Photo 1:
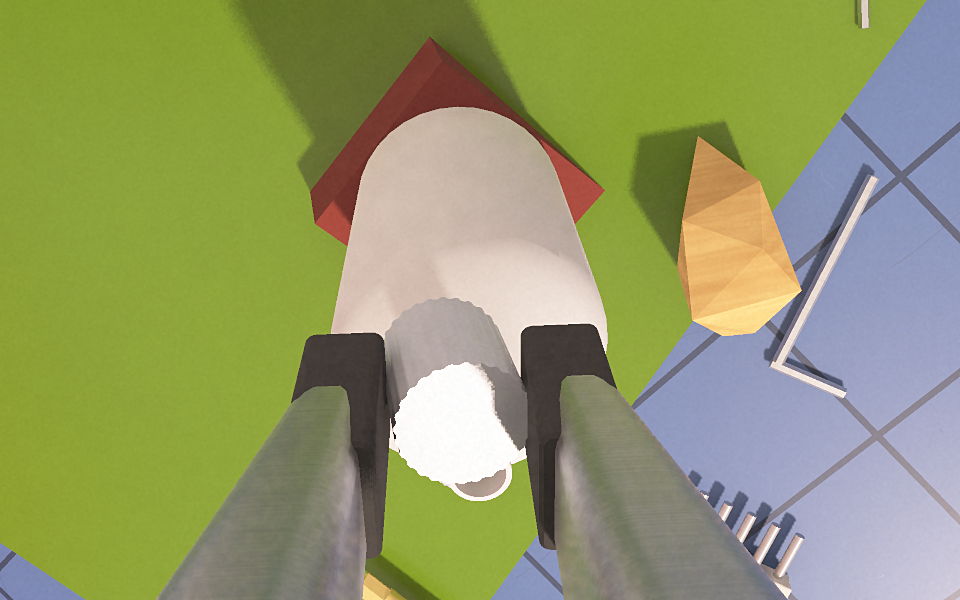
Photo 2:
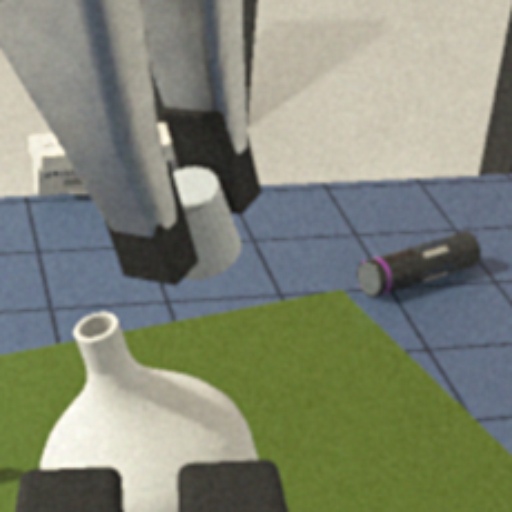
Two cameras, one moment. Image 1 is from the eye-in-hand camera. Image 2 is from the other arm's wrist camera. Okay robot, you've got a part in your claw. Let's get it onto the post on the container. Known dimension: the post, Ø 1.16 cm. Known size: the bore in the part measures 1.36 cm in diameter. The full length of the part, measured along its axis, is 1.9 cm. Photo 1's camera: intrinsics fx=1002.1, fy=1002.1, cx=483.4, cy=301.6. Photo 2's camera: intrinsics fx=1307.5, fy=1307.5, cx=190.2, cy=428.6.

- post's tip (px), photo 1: (479, 475)
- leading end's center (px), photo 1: (441, 353)
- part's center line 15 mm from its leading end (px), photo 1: (459, 409)
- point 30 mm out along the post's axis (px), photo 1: (488, 592)
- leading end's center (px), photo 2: (206, 254)
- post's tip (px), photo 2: (95, 326)
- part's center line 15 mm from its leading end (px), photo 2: (186, 205)
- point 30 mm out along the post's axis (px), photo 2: (60, 230)
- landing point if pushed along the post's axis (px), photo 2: (230, 339)
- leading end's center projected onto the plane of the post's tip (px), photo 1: (440, 277)
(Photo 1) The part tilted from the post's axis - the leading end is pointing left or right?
left
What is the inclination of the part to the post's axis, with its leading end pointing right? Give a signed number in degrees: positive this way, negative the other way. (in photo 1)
-8
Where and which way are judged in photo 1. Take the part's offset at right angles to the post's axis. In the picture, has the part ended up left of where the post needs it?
Yes
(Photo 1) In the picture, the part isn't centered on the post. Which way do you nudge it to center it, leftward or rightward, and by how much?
Rightward, 5 mm
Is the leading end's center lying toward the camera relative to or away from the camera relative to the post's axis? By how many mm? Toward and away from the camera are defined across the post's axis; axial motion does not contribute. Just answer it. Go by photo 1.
toward, 39 mm
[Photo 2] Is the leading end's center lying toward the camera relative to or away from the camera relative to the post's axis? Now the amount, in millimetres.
toward, 24 mm
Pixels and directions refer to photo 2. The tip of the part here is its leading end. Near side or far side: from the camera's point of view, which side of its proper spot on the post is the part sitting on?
Near side
